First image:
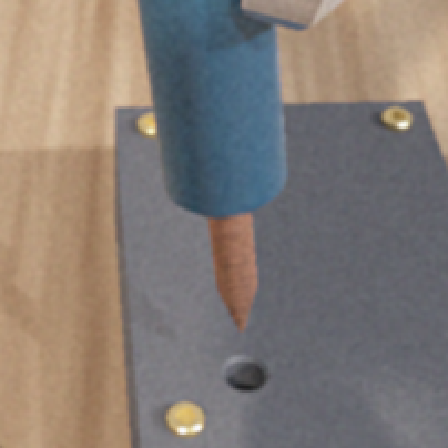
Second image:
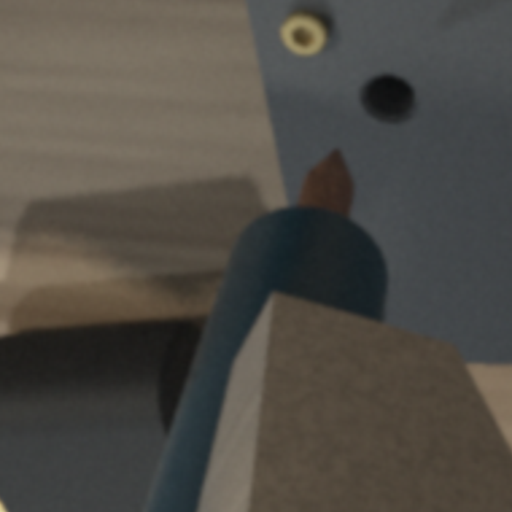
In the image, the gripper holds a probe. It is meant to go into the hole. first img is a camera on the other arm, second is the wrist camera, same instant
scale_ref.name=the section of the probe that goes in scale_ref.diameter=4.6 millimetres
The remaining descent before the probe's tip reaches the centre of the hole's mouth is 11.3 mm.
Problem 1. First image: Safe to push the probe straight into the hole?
No. Tilt the probe's back end 9 degrees right and 4 degrees toward the camera, pivoting on its tip. Shift the probe 1 mm right and 3 mm away from the camera. Then slide it straight in.
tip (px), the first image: (241, 329)
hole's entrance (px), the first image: (245, 373)
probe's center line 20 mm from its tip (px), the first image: (226, 188)
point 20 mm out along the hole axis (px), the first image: (259, 258)
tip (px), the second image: (337, 151)
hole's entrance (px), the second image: (389, 98)
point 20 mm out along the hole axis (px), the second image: (351, 226)
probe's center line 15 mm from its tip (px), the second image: (317, 235)
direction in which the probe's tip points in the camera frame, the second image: [0.14, -0.41, 0.90]
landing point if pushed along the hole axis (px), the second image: (359, 84)
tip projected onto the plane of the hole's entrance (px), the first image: (234, 391)
